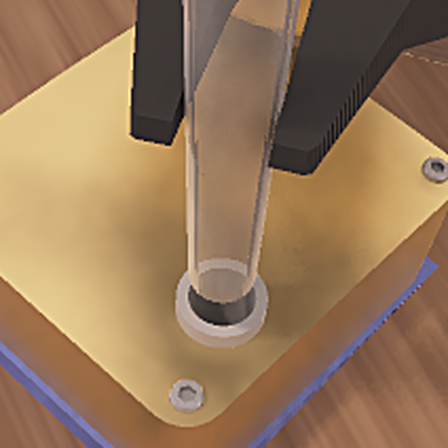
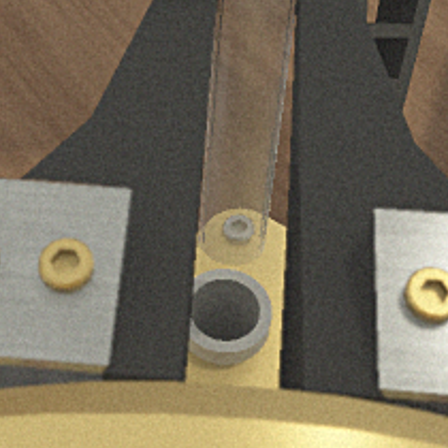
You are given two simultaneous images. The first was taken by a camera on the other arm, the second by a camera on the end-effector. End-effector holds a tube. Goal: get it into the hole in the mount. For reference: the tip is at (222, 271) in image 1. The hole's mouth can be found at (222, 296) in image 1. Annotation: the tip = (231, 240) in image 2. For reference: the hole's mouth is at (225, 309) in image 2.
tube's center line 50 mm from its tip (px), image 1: (235, 74)
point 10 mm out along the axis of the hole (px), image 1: (226, 262)
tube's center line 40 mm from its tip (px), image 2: (255, 15)
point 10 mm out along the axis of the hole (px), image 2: (228, 274)
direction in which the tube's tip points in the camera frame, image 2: [-0.05, 0.80, 0.60]
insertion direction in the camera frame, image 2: [-0.03, 0.67, 0.74]
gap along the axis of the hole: 13.3 mm
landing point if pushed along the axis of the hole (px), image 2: (226, 287)
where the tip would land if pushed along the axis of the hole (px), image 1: (216, 316)
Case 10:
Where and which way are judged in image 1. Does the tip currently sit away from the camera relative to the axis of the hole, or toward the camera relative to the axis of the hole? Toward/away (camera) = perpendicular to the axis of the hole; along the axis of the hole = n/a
toward
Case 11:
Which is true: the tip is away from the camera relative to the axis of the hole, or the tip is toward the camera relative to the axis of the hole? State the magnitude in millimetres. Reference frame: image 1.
toward, 3.8 mm
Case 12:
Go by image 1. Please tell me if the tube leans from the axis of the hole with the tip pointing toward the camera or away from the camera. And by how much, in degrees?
away, 10°
